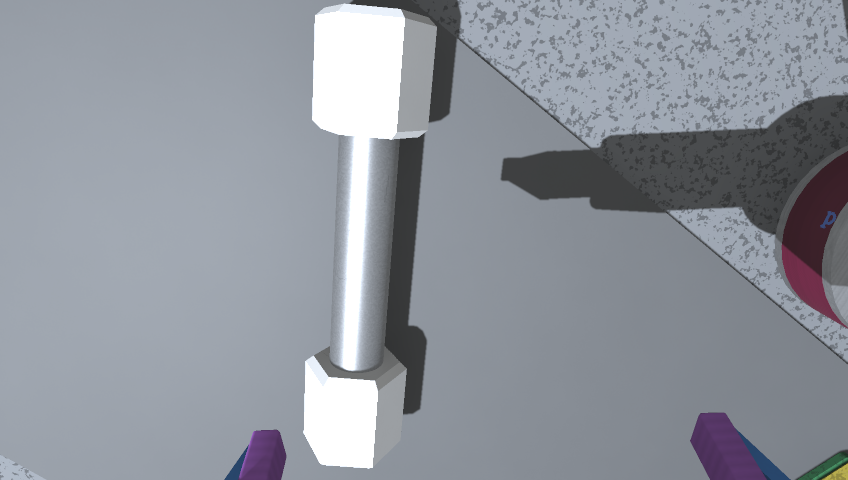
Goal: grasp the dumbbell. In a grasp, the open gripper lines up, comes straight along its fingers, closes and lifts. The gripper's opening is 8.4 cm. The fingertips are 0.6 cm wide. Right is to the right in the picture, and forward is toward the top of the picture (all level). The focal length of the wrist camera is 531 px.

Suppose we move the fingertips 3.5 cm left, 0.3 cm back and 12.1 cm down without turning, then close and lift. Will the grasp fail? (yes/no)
no
